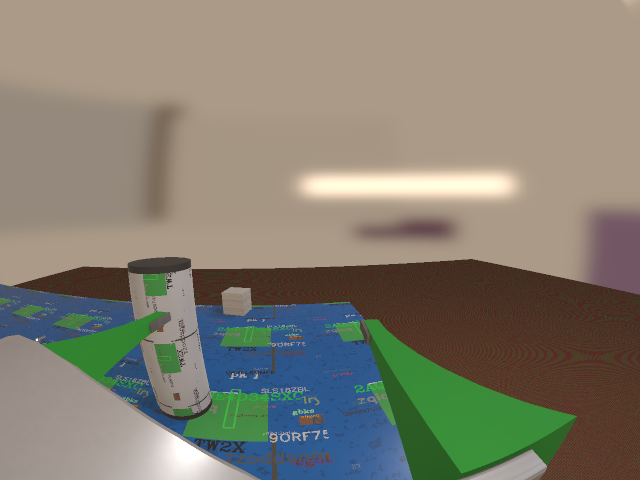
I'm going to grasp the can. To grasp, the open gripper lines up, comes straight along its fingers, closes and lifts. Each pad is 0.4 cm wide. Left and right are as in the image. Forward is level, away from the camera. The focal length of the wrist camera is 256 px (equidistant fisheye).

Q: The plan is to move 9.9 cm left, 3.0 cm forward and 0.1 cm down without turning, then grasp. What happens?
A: The fingers miss it, and close on air.

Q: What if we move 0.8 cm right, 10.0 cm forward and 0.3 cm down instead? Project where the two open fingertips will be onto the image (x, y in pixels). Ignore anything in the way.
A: (240, 280) and (351, 281)

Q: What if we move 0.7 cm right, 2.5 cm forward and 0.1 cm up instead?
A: (201, 301) and (365, 304)

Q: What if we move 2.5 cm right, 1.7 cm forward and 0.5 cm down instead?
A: (225, 317) and (399, 316)

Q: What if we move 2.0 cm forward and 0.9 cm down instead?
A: (190, 319) and (353, 324)

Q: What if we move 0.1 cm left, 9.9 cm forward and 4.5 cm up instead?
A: (229, 224) and (341, 223)

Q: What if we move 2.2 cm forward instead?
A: (190, 303) and (353, 307)

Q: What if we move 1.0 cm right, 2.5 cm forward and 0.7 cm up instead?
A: (206, 291) and (371, 293)

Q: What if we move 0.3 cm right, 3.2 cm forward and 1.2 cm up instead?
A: (199, 279) and (357, 281)
